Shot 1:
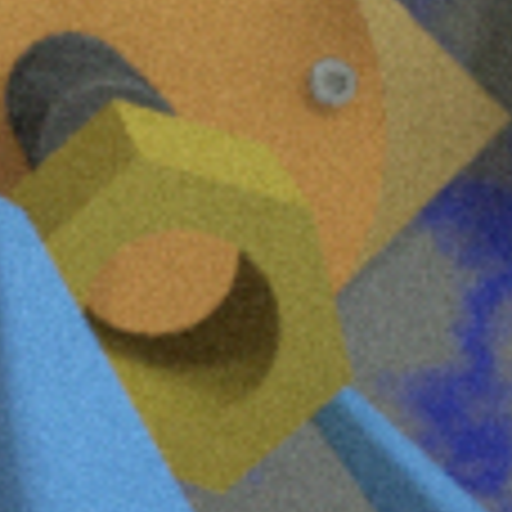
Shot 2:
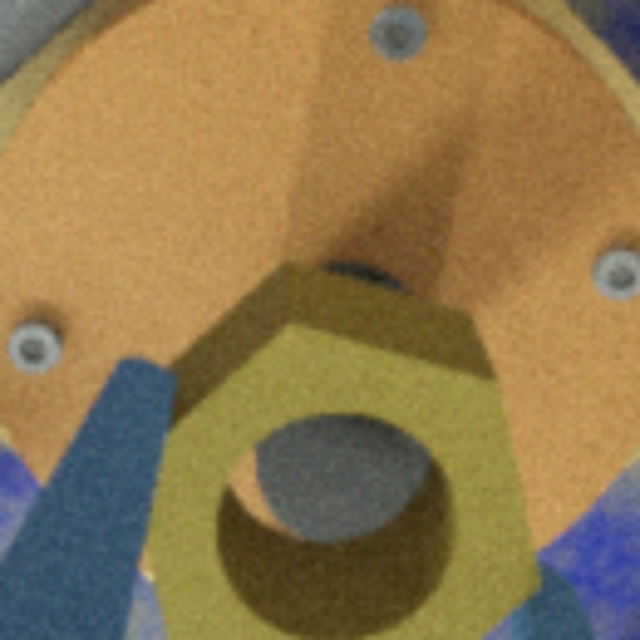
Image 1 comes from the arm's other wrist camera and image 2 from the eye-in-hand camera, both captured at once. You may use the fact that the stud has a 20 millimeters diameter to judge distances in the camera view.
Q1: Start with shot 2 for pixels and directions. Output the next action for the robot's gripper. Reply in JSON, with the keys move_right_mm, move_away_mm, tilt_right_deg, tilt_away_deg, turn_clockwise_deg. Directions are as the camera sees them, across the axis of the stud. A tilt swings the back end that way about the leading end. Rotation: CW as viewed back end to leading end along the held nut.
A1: {"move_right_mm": 2.1, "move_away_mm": 8.1, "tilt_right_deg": -3, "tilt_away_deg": 6, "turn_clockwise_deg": 0}
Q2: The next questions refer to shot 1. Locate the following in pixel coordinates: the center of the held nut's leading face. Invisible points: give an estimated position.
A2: (150, 248)
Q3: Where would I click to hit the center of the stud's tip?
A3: (113, 159)
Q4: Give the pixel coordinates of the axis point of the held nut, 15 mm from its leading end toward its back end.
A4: (177, 315)
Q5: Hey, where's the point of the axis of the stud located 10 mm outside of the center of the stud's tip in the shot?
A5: (132, 184)
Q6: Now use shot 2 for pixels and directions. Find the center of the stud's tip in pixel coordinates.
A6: (349, 469)
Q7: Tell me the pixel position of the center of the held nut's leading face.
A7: (327, 439)
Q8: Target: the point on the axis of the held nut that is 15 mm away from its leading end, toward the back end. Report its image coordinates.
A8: (335, 516)
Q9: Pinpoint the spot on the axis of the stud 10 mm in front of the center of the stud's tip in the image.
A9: (350, 527)
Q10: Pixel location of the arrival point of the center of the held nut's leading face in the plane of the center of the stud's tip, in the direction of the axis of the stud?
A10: (327, 397)
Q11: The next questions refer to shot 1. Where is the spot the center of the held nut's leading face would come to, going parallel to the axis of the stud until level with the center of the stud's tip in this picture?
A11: (134, 225)
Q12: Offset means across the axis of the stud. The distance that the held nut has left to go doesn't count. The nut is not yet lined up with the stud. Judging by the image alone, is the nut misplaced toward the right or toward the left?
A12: Toward the right
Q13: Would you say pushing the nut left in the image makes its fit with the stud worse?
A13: No
